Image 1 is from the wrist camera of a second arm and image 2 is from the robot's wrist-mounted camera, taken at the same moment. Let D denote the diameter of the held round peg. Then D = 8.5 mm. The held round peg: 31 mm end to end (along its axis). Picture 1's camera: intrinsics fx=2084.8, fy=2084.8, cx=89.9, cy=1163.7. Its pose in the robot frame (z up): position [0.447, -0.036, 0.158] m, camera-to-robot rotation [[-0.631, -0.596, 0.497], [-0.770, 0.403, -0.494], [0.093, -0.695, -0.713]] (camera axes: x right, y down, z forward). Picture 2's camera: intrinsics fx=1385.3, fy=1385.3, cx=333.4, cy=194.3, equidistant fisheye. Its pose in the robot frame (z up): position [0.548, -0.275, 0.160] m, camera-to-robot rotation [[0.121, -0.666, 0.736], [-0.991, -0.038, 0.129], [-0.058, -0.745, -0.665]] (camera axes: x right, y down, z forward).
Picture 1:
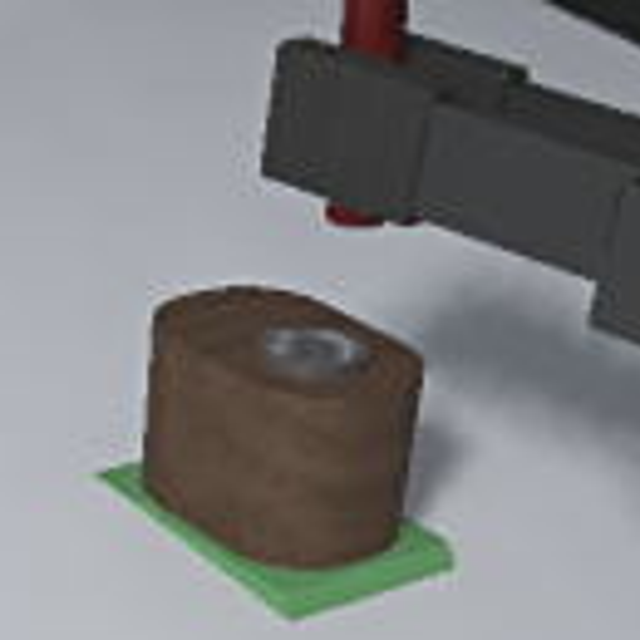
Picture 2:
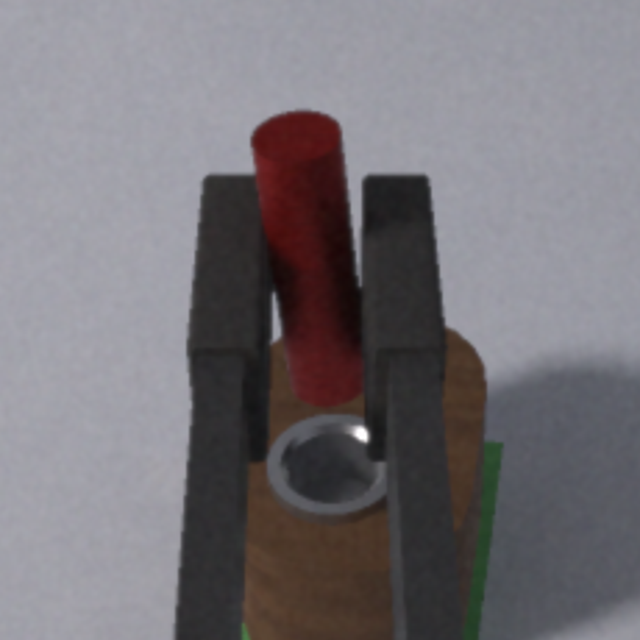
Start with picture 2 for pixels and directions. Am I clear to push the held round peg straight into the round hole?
Not yet. Swing the held round peg's rear end 3° to the right, pivoting on its tip. Shift the held round peg 4.4 mm away from the viewer. Then push it straight in.
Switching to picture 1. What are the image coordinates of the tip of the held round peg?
(356, 217)
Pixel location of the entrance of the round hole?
(312, 345)
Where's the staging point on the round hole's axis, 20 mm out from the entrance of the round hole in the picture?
(330, 199)
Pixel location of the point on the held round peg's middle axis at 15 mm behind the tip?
(367, 99)
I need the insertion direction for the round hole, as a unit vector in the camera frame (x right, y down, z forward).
[-0.05, 0.74, 0.67]
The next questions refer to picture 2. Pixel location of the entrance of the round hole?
(333, 462)
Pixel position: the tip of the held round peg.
(329, 378)
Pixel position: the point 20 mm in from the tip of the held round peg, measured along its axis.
(309, 231)
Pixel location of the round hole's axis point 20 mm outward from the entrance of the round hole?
(324, 340)
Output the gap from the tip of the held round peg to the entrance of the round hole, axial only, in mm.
18.6
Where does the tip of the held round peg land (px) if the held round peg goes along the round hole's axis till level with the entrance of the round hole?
(337, 490)
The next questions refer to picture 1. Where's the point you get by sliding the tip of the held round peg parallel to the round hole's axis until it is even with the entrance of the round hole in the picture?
(338, 354)
